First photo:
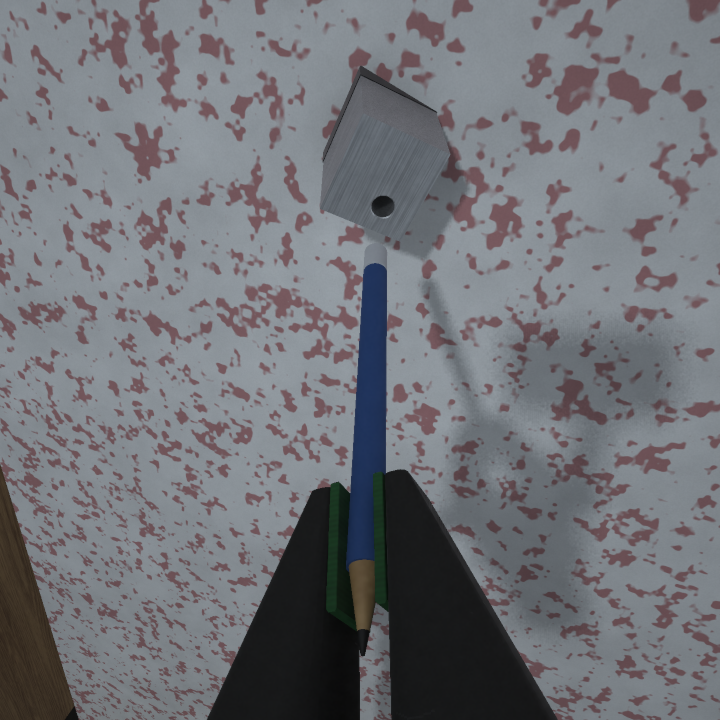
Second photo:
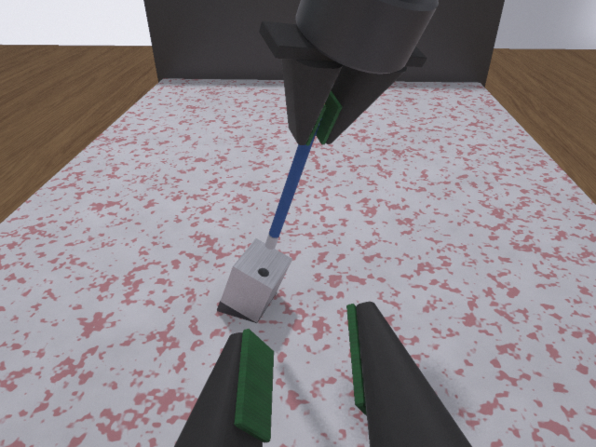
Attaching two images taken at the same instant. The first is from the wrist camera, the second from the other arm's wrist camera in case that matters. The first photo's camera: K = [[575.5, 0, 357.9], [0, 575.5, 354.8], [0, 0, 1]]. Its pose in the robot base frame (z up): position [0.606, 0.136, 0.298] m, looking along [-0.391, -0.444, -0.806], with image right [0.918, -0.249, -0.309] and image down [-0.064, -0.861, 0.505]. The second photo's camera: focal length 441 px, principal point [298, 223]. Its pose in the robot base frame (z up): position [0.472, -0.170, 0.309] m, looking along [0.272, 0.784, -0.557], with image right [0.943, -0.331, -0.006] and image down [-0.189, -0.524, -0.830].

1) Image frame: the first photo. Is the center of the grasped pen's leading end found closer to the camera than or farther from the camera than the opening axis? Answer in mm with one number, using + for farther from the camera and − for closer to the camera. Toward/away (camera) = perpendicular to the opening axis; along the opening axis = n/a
1.1
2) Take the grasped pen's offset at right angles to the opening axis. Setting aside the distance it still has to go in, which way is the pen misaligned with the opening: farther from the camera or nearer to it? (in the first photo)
Farther
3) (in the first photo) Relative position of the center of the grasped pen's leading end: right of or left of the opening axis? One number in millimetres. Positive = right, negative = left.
-3.9
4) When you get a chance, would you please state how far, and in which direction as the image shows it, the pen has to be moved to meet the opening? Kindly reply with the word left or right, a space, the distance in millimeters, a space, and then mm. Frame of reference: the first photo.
right 3.9 mm
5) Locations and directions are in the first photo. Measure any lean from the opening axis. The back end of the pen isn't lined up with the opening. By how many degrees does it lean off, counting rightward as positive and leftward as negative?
-3°
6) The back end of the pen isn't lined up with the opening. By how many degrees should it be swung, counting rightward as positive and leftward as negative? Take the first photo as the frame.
+3°
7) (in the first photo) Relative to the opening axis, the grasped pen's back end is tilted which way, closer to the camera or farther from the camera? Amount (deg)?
1 degree farther
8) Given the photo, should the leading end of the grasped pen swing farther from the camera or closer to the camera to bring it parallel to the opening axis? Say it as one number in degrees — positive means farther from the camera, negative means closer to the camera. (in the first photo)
1
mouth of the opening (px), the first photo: [383, 207]
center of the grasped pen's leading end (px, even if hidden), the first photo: [375, 251]
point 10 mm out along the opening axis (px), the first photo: [384, 219]
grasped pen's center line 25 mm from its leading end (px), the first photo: [374, 294]
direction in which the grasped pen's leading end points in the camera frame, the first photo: [0.04, -0.68, 0.73]
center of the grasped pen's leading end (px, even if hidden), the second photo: [269, 246]
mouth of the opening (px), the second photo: [263, 272]
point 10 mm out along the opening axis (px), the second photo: [267, 263]
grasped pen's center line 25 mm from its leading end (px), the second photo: [278, 222]
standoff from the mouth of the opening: 30.0 mm
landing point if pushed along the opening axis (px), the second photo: [258, 272]
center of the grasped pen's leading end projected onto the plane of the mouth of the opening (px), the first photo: [373, 210]
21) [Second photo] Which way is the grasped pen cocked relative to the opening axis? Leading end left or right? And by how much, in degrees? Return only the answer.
3 degrees right
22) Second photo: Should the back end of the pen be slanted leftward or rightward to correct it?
It should be slanted rightward.
